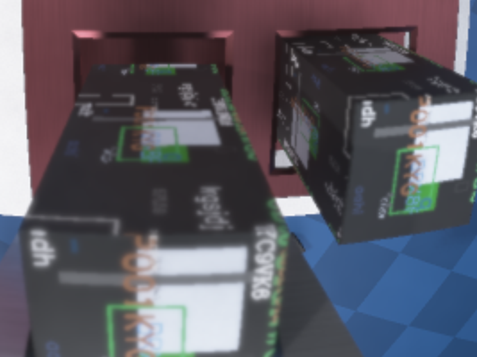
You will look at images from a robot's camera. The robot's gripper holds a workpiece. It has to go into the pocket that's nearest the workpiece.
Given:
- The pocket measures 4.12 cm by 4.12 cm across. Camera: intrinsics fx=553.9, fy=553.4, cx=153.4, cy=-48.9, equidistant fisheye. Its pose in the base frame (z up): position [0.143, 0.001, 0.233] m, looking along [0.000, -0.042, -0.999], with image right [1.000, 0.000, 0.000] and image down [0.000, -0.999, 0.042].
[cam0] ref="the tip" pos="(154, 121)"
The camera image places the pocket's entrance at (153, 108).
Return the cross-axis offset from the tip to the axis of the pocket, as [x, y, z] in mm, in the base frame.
[-0.3, 2.8, 0.0]
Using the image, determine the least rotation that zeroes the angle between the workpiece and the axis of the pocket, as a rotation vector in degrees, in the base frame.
[0, 0, 0]
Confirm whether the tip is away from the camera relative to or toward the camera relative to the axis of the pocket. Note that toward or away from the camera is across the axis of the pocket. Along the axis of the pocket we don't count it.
away
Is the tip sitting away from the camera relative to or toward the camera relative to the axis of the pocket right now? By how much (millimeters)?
away, 2.8 mm
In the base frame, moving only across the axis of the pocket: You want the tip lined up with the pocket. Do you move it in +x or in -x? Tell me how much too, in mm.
-x, 0.3 mm
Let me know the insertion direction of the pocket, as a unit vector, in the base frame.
[0.00, 0.00, -1.00]
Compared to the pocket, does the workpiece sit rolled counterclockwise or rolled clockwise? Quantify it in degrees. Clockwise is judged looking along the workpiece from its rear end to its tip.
0°
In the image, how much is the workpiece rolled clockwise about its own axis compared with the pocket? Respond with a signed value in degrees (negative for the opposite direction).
0
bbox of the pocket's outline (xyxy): [79, 38, 226, 172]
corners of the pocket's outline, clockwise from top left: (79, 38), (226, 38), (222, 172), (83, 172)
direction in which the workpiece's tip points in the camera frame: [0.00, -0.04, 1.00]
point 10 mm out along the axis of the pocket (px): (153, 120)
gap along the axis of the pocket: 2.7 mm
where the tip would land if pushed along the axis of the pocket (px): (154, 117)
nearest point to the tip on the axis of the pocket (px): (153, 111)
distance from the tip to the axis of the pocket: 2.8 mm
